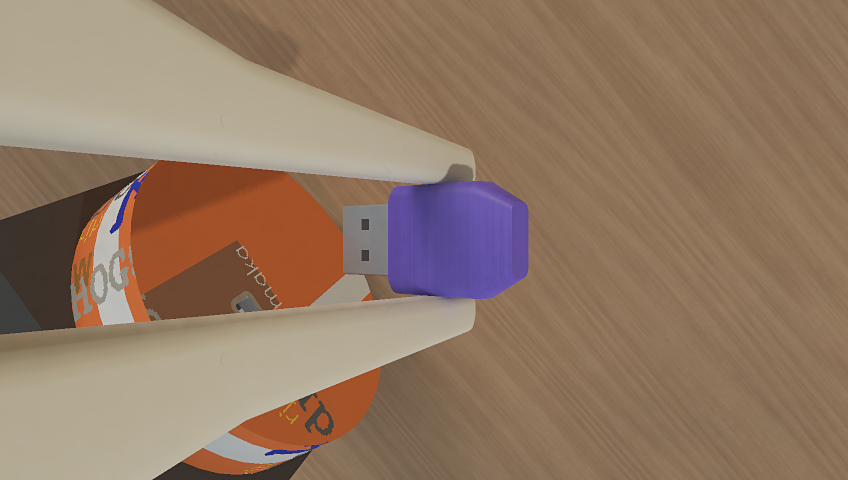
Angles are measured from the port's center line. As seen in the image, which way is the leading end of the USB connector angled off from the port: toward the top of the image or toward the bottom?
top

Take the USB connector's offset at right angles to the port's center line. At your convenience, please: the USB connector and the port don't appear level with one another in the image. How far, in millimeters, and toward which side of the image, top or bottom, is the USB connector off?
Toward the top, 5.3 mm

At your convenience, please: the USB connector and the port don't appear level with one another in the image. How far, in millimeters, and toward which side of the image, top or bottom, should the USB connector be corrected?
Toward the bottom, 5.3 mm

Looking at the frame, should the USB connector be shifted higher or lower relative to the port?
Lower

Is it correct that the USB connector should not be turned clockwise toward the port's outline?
Yes

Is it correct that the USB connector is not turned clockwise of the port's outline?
No

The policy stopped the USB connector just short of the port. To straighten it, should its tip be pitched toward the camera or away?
Its tip should be pitched toward the camera.

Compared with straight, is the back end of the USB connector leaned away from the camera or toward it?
Toward the camera
